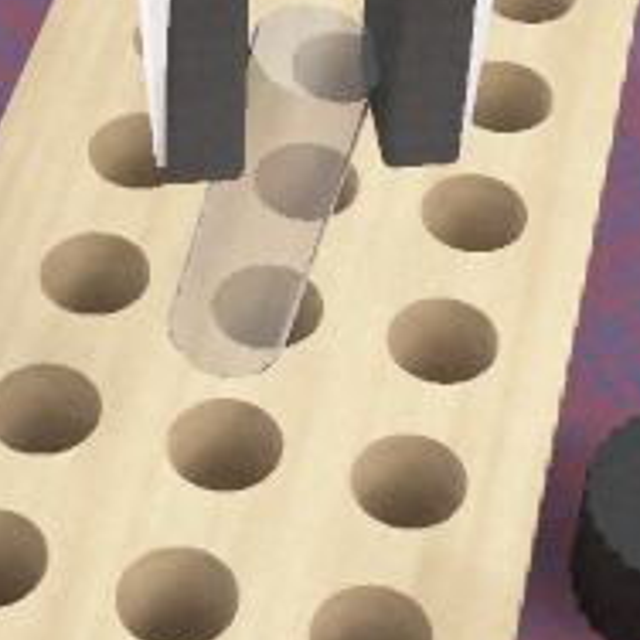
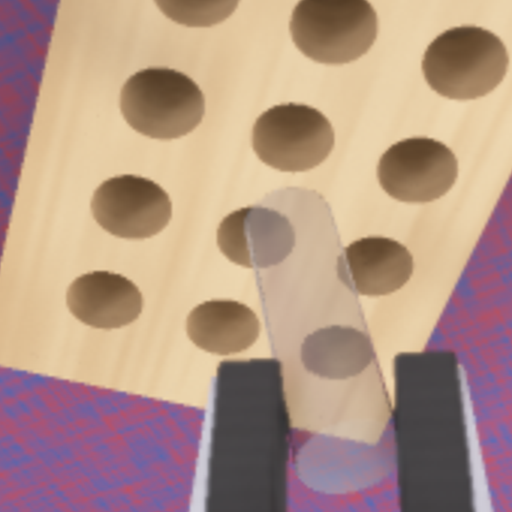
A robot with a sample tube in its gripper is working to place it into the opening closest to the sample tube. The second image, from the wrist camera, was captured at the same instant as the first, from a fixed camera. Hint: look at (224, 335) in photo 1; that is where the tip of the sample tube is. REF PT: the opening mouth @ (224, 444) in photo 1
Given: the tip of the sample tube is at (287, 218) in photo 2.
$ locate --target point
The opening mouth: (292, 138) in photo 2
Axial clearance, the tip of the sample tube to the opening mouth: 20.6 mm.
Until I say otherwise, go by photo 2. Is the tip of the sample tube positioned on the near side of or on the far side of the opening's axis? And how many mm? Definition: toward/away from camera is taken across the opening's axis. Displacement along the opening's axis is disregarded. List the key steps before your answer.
Photo 2: leading end at (287, 218), opening at (292, 138)
Photo 1: leading end at (224, 335), opening at (224, 444)
Let g be the gap along the axis, d the offset away from photo 2's camera, and s the offset to the right in photo 2
s ≈ -0.3 mm
In photo 2 it looks 12.1 mm out along the axis: 0.56 g + 0.83 d = 12.1
In photo 1 it looks 12.1 mm out along the axis: 0.61 g - 0.79 d + 0.03 s = 12.1
Solving: g = 20.7 mm, d = 0.6 mm
Answer: far side, 0.6 mm

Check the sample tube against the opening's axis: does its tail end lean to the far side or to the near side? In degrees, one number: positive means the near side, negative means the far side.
-2

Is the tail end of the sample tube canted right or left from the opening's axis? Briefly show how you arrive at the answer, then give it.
Leading end at (287, 218)
30 mm back along its center line: (325, 363)
If it were straight, that would be at (282, 360)
The difference has a component of 43.0 px right
At about 7.66 px/mm, that's 43.0 / 7.66 = 5.6 mm
Its tail end leans asin(5.6 / 30) = 11° that way, so its leading end points left
Answer: right

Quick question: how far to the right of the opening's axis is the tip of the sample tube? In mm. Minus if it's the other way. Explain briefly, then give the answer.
Leading end at (287, 218), opening at (292, 138)
Gap along the axis ≈ 20.6 mm
Pushed straight in, it lands at (290, 141)
Its miss has a component of 1.9 px left
Scale that way ≈ 6.05 px/mm
Offset = 1.9 / 6.05 = 0.3 mm
Answer: -0.3
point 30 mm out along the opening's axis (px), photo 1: (228, 274)
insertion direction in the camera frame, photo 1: [-0.05, 0.70, 0.71]
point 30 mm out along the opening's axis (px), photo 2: (288, 254)
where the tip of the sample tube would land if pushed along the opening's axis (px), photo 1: (222, 449)
